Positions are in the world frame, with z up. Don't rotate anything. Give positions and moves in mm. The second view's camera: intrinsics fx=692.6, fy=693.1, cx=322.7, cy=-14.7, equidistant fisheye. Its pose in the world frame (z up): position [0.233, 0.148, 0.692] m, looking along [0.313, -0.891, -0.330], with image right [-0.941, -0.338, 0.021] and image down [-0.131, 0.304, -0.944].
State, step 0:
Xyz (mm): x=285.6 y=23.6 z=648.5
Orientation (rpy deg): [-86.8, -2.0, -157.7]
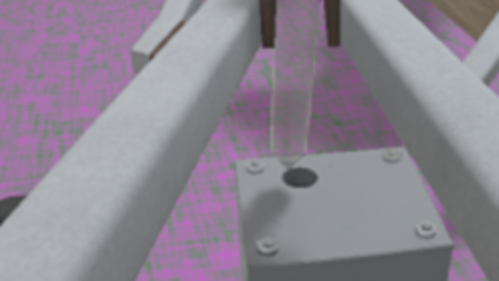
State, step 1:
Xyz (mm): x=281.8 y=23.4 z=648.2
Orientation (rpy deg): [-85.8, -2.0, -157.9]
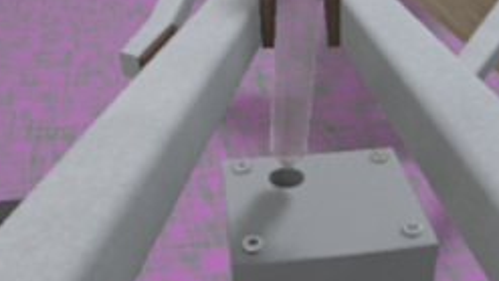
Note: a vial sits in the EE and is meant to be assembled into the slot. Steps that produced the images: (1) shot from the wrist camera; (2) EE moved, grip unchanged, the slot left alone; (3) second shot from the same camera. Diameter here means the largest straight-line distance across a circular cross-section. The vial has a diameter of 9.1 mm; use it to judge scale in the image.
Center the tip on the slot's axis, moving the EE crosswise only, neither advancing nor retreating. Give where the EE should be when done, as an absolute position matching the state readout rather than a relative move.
x=283.9 y=19.0 z=648.2

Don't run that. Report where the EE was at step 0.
x=285.6 y=23.6 z=648.5

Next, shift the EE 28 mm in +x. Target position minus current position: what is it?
x=28.0 y=0.0 z=0.0
